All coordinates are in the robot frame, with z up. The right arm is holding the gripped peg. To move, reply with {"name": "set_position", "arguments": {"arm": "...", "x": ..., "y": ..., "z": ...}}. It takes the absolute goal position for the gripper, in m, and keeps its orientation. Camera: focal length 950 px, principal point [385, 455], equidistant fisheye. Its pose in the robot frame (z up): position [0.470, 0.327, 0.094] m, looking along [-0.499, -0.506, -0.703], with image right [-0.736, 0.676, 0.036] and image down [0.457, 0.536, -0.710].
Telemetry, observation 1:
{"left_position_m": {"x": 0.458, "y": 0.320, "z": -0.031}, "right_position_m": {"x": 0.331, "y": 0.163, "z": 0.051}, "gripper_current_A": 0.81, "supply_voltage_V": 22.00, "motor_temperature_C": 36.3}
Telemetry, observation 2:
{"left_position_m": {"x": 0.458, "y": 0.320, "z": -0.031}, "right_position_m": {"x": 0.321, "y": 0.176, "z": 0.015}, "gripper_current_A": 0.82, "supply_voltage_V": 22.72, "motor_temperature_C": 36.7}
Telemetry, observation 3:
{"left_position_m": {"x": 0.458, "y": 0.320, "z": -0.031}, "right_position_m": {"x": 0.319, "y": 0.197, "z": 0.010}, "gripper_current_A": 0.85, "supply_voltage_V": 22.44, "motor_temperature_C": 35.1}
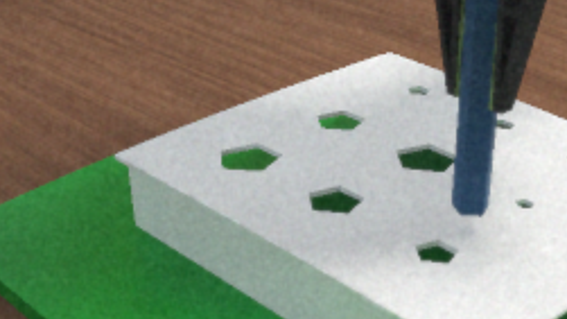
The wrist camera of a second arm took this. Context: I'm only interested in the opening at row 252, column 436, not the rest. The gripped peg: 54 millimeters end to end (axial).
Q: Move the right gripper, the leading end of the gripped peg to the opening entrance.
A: {"name": "set_position", "arguments": {"arm": "right", "x": 0.331, "y": 0.198, "z": 0.003}}

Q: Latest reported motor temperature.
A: 35.1 C
